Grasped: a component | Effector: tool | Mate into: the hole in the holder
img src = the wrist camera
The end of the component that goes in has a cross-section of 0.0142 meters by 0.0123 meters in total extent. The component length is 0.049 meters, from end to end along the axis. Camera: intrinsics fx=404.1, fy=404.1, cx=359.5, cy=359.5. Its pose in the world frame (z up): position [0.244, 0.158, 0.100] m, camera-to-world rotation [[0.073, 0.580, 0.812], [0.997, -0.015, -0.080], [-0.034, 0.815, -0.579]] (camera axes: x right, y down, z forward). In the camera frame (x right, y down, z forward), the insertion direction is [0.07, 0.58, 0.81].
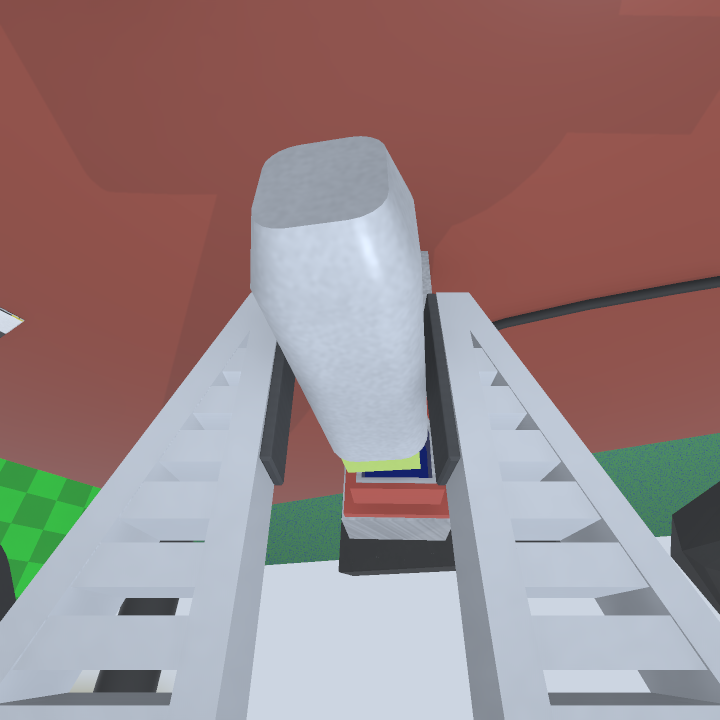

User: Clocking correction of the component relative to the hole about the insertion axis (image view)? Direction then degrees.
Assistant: CW 2.0 deg

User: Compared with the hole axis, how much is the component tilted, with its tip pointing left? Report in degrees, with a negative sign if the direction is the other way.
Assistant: -4.4

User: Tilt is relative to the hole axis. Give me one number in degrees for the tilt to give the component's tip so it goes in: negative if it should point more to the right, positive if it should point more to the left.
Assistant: +4.4°

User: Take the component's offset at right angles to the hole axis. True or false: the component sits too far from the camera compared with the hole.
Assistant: False

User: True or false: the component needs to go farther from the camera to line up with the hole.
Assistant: True

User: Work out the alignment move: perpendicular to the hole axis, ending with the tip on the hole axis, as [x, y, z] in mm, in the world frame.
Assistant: [0.0, 2.4, -0.8]

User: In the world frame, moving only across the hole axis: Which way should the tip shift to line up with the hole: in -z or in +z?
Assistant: -z

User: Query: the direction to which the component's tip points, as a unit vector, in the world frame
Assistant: [1.00, 0.08, 0.00]

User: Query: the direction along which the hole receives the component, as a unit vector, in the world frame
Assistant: [1.00, 0.00, 0.00]
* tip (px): (382, 432)
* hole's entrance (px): (396, 439)
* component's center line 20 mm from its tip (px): (367, 370)
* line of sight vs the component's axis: 25.9 deg
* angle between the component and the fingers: 90.3 deg
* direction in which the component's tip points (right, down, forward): [0.15, 0.58, 0.80]
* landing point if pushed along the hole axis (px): (383, 443)
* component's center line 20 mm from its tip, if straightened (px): (378, 370)
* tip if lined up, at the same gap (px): (396, 428)
